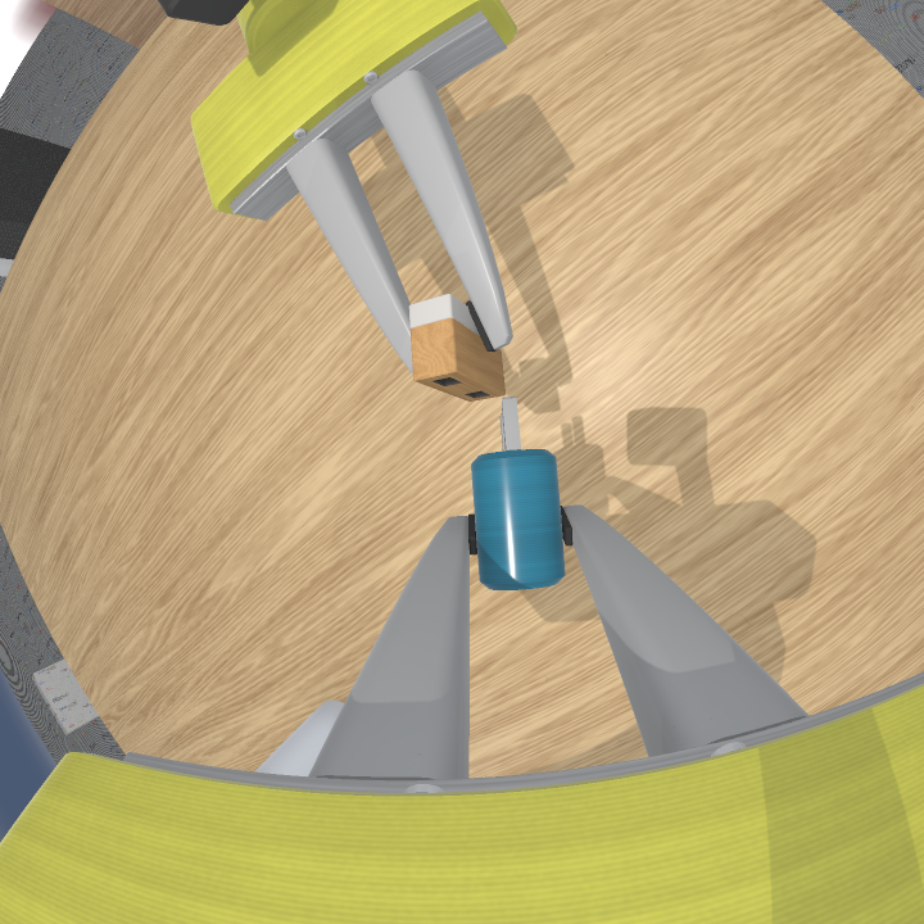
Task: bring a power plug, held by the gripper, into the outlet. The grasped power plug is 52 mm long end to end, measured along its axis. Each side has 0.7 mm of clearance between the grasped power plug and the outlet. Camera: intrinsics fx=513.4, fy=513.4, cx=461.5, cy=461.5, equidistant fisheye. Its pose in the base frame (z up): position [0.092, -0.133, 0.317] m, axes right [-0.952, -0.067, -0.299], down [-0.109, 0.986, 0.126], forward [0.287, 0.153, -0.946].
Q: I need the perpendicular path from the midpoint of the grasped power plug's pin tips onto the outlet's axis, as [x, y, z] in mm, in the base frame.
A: [13.5, 3.5, -2.2]
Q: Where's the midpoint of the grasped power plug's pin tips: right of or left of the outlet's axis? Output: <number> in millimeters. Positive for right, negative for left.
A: 12.8
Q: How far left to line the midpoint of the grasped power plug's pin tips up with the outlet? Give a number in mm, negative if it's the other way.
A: 12.8
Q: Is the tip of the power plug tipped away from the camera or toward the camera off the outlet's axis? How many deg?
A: 0.0 degrees
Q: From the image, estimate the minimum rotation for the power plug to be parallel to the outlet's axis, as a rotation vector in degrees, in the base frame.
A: [0, 0, 0]
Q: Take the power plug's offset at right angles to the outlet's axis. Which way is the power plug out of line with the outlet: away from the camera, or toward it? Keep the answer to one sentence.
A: It is out of line toward the camera.
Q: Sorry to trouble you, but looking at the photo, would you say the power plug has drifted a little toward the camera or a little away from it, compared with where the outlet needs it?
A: toward
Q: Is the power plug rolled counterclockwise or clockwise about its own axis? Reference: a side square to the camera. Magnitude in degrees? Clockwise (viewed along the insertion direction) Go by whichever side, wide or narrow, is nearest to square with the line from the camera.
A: clockwise, 2.9 degrees
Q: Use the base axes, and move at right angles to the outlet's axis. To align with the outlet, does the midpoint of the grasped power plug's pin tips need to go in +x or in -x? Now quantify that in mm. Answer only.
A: +x, 13.5 mm
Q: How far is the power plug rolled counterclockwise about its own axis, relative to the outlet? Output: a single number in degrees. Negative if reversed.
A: -22.9
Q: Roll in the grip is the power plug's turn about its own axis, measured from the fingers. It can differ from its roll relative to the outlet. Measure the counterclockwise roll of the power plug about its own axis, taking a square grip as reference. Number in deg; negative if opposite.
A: 0.0
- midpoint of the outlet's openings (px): [463, 388]
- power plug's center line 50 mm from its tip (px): [520, 574]
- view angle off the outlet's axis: 76.1 degrees
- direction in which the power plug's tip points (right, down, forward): [-0.07, -0.99, 0.10]
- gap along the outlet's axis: 8.3 mm
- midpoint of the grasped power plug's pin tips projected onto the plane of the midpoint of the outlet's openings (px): [504, 380]
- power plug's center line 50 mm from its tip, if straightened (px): [522, 574]
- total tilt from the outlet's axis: 0.5 degrees
